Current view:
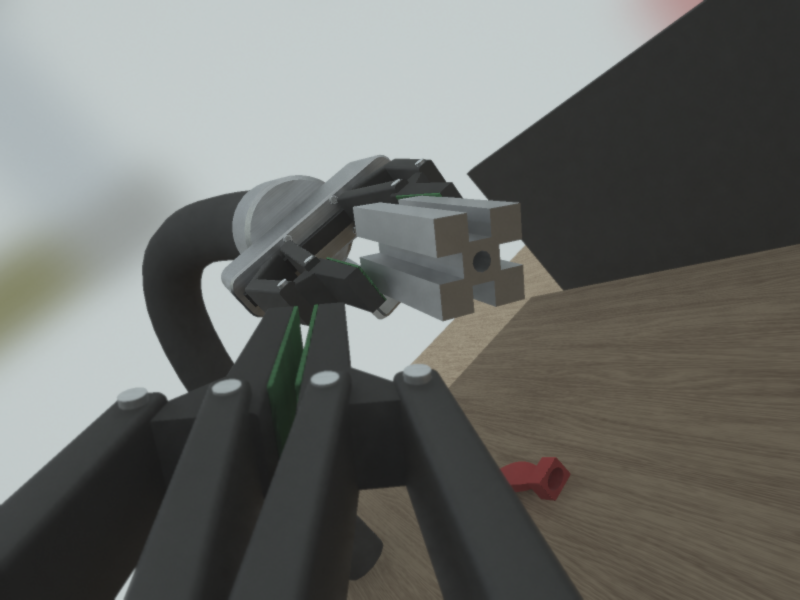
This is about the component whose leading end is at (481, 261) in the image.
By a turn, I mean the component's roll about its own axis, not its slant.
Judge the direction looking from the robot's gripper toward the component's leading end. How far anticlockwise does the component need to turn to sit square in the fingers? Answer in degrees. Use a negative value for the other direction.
-30

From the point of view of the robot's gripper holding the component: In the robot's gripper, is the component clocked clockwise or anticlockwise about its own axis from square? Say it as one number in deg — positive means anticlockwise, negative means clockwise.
30

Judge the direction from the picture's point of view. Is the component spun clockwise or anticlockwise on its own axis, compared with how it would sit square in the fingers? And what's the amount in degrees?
Clockwise, 30 degrees

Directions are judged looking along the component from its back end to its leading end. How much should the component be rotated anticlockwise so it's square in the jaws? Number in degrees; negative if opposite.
-30

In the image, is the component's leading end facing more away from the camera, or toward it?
Toward
